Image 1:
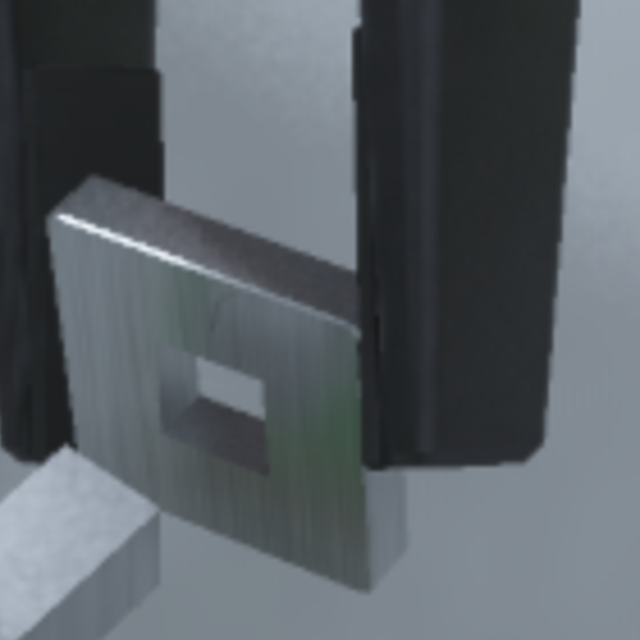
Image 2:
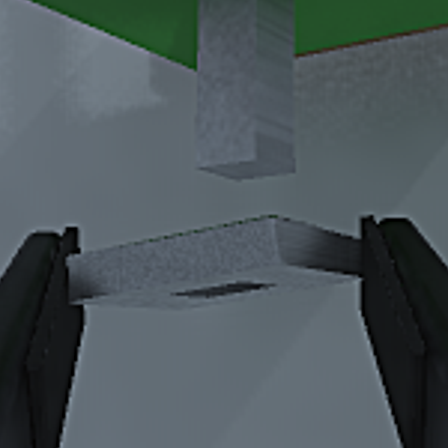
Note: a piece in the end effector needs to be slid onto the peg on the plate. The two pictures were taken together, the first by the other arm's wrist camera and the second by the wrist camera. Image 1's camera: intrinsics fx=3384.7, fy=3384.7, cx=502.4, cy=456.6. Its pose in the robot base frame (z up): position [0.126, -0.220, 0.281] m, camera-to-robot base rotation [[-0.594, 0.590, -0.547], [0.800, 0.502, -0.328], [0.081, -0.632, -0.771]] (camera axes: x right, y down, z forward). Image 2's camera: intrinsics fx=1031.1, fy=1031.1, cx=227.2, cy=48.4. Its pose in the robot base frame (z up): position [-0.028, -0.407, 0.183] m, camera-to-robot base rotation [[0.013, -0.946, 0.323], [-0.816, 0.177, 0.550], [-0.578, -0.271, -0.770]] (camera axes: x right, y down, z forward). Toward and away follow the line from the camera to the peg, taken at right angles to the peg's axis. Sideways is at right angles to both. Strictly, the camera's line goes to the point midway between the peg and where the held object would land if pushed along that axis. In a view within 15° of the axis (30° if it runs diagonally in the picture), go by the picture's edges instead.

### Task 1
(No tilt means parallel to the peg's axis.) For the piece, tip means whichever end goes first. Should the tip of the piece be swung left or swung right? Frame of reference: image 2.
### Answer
It should be swung right.

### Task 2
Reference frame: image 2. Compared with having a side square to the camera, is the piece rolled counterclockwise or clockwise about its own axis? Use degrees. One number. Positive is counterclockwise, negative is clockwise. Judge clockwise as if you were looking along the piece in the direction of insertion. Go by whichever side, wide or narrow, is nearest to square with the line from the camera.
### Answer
26

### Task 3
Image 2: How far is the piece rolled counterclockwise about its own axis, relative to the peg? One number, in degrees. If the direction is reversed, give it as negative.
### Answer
-9

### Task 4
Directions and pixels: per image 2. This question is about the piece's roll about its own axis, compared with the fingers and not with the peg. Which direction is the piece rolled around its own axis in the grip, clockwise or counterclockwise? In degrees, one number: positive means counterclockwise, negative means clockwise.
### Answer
27

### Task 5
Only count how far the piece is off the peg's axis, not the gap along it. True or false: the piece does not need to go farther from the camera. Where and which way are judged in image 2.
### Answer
False

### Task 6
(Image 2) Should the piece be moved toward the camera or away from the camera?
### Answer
away from the camera
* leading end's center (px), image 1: x=211, y=408
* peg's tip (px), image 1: x=113, y=515
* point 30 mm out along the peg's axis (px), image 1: x=348, y=300
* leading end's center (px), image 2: x=219, y=246
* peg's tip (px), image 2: x=245, y=170
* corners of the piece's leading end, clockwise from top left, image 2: x=60, y=257, x=274, y=213, x=362, y=237, x=176, y=271
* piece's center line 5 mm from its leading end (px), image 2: x=223, y=286
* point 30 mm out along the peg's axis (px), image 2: x=243, y=405
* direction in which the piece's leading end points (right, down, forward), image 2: [-0.11, -0.94, 0.33]
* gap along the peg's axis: 11 mm
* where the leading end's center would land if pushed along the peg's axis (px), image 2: x=220, y=165
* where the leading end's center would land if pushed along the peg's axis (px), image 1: x=123, y=488

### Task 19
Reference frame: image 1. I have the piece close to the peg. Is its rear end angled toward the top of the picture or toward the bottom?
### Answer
Top
